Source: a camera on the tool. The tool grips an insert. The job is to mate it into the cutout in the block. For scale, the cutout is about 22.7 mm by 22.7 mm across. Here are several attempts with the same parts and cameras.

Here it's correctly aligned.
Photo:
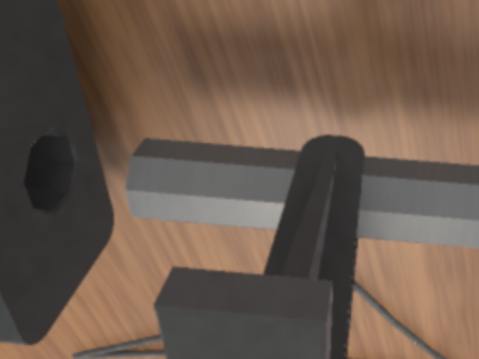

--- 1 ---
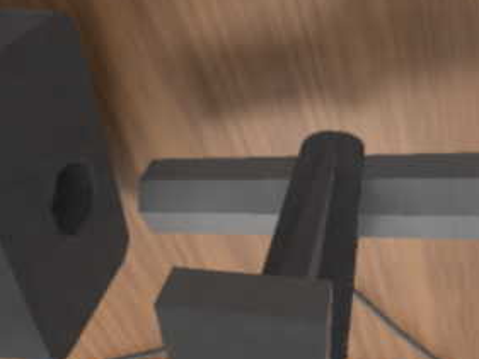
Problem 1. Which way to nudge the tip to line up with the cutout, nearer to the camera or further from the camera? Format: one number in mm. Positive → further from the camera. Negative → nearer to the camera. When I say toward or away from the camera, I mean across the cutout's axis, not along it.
-4
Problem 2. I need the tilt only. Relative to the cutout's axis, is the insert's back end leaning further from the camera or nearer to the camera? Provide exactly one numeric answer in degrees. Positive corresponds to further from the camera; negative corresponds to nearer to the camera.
-15
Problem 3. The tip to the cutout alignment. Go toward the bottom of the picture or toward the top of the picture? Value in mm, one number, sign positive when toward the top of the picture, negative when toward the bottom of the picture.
-3

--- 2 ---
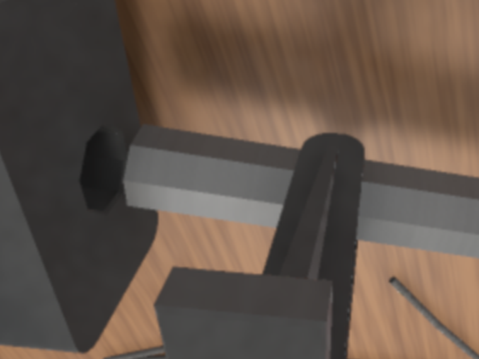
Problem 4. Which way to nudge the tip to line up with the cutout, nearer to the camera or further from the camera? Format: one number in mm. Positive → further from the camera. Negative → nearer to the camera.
-2
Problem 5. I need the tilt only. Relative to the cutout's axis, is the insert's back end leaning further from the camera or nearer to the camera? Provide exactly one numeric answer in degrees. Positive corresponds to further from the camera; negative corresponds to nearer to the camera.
6
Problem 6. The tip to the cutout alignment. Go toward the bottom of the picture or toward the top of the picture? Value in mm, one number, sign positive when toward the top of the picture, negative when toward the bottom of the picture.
-2

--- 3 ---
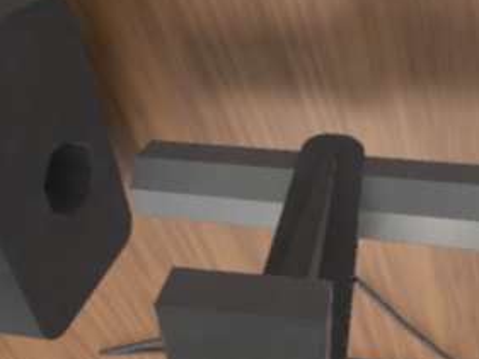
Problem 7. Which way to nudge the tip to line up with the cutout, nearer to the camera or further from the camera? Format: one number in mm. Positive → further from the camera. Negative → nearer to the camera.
2
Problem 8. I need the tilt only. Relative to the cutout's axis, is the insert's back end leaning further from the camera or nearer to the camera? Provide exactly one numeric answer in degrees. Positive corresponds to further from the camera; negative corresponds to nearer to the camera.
-4
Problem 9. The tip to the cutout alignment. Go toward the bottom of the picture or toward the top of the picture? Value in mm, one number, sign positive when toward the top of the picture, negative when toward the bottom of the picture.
-2

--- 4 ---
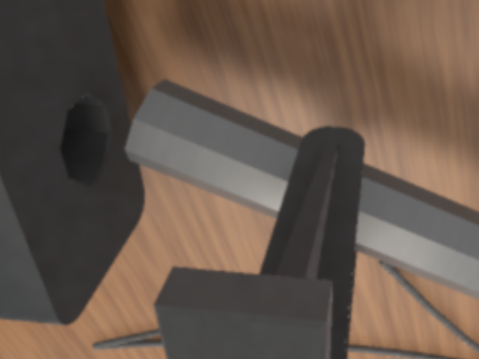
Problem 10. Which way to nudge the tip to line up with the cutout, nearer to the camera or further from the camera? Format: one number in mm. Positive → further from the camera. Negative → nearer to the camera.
0
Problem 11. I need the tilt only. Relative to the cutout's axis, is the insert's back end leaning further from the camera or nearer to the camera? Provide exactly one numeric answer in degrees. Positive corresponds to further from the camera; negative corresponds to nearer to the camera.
9
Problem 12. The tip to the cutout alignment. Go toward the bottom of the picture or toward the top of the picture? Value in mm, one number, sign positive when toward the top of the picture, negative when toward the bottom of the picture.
-7
